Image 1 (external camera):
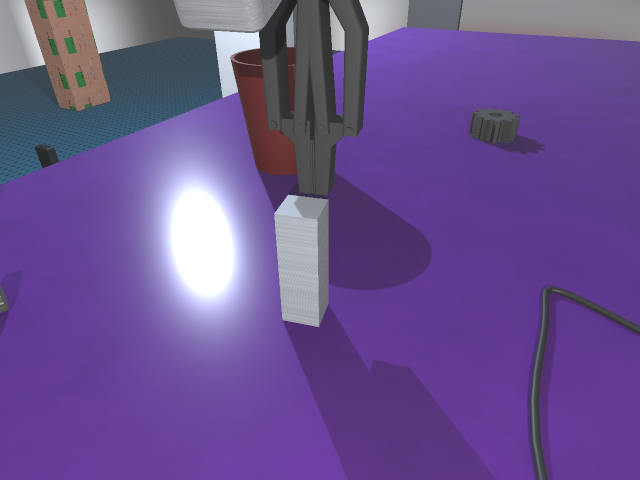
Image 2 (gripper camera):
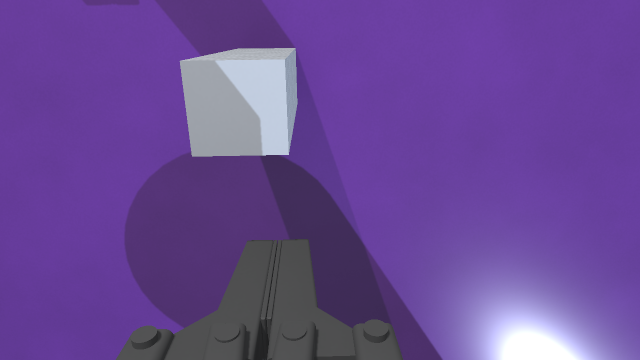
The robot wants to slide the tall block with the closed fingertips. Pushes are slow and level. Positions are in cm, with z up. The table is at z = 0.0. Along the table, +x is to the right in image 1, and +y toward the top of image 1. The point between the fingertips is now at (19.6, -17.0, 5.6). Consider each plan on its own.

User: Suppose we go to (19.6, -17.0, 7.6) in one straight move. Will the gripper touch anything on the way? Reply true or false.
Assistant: false

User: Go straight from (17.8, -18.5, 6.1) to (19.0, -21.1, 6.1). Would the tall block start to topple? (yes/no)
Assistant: yes

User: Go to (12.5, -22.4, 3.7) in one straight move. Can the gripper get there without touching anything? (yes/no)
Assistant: yes

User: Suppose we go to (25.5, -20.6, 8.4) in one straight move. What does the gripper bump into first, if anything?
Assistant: Nothing
